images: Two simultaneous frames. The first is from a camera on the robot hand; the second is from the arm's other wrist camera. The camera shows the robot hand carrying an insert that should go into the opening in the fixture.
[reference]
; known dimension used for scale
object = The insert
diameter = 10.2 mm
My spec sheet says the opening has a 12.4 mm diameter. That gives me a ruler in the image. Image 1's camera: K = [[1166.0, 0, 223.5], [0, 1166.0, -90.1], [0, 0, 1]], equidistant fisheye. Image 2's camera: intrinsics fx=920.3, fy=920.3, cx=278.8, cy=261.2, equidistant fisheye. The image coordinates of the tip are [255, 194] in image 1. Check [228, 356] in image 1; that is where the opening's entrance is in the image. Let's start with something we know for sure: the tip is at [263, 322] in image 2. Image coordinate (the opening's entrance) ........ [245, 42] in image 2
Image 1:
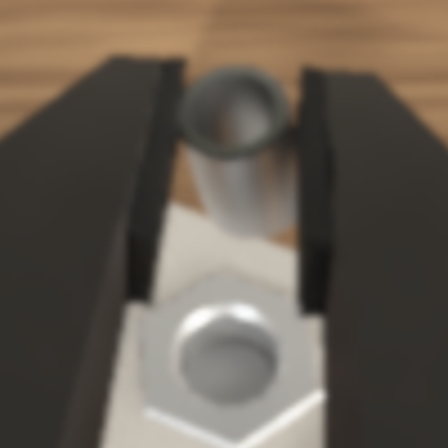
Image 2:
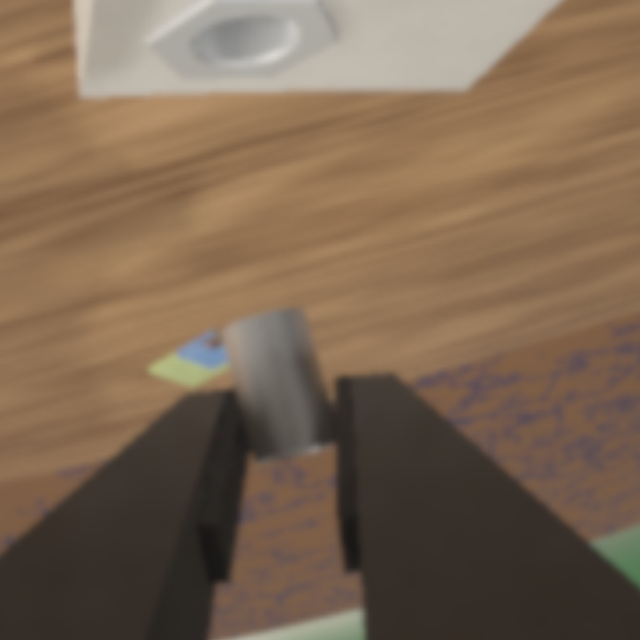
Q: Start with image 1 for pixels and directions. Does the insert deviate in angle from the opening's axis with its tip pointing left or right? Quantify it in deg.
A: Right, 8°
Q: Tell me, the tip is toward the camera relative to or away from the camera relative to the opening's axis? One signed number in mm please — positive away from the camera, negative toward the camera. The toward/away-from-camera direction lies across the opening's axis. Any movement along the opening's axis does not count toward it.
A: 3.9
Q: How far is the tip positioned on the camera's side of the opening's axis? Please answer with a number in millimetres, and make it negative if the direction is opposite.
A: -3.9
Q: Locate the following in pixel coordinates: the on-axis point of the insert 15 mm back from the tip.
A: [234, 114]
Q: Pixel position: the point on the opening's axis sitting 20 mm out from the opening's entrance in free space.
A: [227, 288]
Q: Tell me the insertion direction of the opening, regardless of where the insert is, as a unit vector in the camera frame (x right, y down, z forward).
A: [0.01, 0.69, 0.72]
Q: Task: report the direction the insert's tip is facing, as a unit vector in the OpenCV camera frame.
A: [0.14, 0.67, 0.73]
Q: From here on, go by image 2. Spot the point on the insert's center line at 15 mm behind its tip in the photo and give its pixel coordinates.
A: [296, 447]
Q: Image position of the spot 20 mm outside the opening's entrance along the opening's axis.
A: [266, 198]
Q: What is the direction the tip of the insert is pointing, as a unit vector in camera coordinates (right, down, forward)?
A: [-0.26, -0.93, 0.25]
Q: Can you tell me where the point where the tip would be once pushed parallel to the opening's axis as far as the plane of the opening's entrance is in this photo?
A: [229, 59]
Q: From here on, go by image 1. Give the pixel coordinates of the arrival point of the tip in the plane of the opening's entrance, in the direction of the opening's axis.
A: [251, 328]
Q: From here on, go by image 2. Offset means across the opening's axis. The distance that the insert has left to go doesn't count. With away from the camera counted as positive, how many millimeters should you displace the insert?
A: -4.3 mm
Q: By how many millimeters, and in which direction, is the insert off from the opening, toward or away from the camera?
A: 4.3 mm away from the camera
